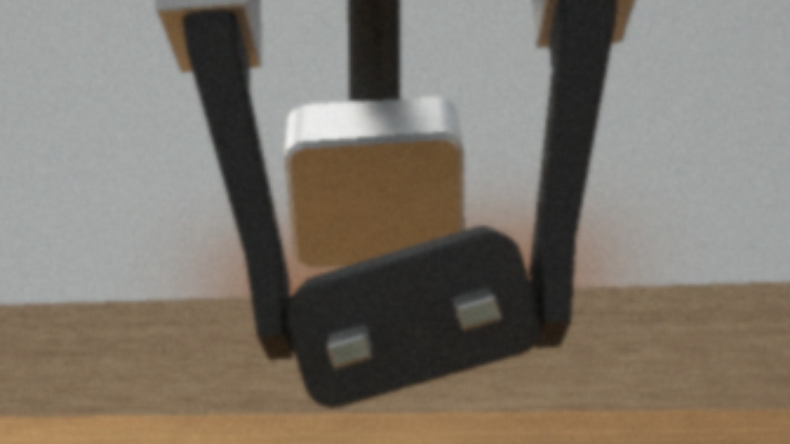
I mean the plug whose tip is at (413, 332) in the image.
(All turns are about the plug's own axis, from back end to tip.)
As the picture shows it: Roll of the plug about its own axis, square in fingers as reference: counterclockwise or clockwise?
Counterclockwise
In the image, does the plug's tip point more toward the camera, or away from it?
Toward
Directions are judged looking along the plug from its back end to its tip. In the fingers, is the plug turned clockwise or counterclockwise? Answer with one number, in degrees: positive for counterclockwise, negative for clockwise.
-14
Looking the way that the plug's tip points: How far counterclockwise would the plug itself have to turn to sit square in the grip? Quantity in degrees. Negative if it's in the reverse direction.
+14
